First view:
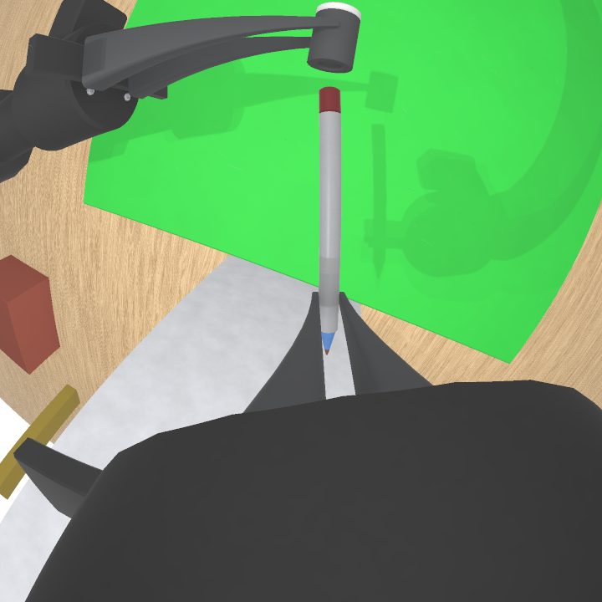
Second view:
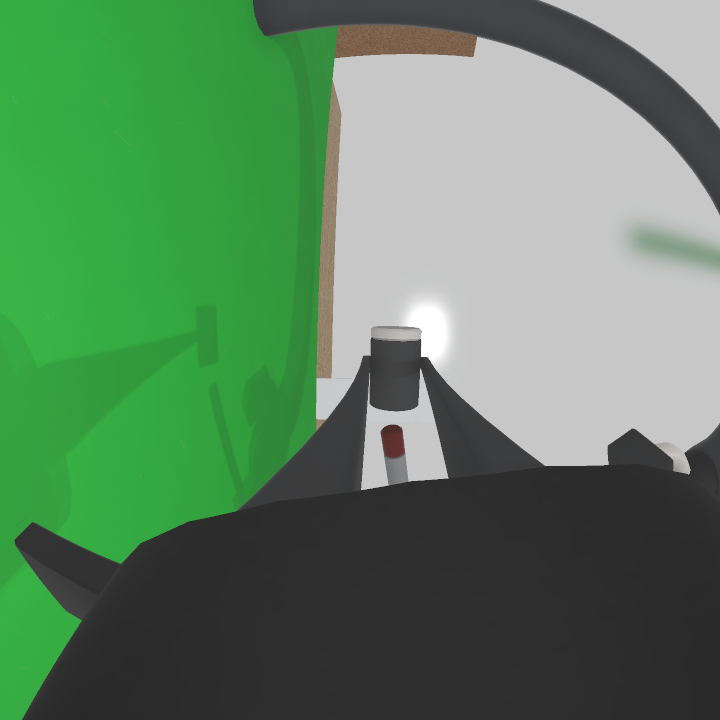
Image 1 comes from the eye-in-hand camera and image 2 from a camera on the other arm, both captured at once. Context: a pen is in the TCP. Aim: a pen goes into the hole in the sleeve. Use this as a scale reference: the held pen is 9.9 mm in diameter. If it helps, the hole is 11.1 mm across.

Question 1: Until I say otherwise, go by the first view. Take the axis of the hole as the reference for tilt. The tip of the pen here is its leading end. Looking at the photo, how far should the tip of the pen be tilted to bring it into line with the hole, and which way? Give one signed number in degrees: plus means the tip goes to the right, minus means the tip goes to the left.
9°
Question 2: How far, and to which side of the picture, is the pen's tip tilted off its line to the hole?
9° to the left
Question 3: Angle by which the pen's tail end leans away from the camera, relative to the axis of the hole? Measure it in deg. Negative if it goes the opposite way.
-10
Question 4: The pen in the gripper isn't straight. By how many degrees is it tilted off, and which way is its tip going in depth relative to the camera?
10°, tip away from the camera
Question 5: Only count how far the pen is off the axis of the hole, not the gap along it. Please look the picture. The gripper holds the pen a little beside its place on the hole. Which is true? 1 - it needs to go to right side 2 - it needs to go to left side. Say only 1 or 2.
2
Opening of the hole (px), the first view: [329, 66]
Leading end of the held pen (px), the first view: [329, 89]
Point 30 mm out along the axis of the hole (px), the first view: [319, 124]
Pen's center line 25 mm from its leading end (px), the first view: [330, 138]
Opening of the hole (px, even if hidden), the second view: [393, 404]
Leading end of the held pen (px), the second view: [391, 428]
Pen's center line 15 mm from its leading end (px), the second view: [394, 456]
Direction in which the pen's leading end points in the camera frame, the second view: [-0.16, -0.94, -0.30]
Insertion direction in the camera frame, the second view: [0.02, -0.99, -0.16]
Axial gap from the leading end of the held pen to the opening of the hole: 1.21 cm
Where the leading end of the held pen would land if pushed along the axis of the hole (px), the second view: [392, 402]
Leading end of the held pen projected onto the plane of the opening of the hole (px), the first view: [333, 67]
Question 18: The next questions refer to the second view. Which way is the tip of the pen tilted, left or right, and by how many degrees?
Left, 9 degrees
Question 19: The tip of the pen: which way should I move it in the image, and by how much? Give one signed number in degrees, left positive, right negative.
-9°
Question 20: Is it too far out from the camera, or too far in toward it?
Too far out from the camera, 1.8 mm.
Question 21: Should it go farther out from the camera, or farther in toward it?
Farther in toward the camera, 1.8 mm.
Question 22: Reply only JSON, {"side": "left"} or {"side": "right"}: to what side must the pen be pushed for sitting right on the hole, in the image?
{"side": "right"}
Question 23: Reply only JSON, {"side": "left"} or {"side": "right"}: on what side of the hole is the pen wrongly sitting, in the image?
{"side": "left"}
